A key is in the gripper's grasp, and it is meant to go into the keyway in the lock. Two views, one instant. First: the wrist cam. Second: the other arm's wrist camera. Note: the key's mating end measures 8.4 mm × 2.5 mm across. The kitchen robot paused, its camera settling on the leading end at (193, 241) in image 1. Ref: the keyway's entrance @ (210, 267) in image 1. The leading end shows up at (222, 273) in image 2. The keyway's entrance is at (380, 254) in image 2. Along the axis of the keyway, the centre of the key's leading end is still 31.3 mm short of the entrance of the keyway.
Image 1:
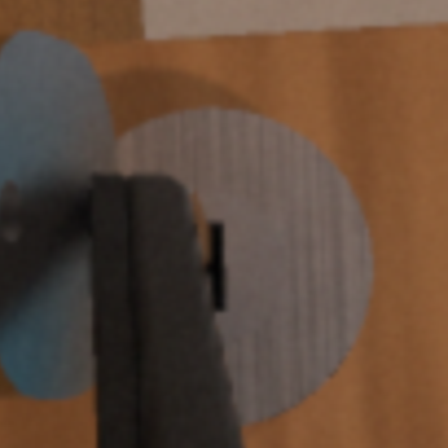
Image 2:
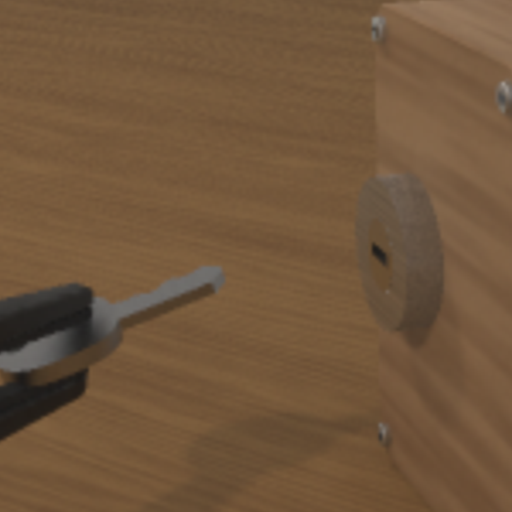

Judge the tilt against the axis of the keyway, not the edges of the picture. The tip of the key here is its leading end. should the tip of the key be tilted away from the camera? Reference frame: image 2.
yes
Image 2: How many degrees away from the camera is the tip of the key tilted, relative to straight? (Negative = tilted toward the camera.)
-4.8°
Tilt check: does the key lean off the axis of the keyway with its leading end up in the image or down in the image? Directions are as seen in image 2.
up
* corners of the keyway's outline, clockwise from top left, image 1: (194, 222), (223, 221), (227, 312), (198, 313)
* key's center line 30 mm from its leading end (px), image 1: (51, 221)
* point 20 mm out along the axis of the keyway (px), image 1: (201, 251)
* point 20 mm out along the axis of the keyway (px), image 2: (280, 266)
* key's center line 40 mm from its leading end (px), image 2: (24, 353)
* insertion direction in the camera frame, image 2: [0.96, -0.08, 0.26]
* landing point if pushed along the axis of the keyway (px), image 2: (380, 255)
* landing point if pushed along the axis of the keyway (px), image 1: (209, 267)
